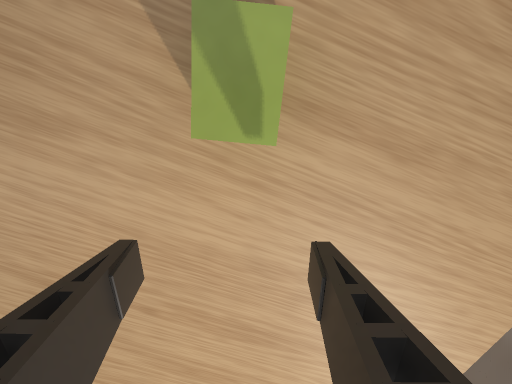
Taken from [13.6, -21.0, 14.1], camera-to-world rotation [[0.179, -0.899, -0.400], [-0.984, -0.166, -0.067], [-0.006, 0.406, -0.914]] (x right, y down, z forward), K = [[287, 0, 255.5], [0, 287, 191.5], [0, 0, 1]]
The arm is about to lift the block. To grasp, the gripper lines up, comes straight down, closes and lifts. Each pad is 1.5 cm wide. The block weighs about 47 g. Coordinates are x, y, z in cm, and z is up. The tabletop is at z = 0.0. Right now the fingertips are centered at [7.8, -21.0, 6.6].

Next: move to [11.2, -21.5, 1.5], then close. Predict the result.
It's held firmly, and lifts cleanly.
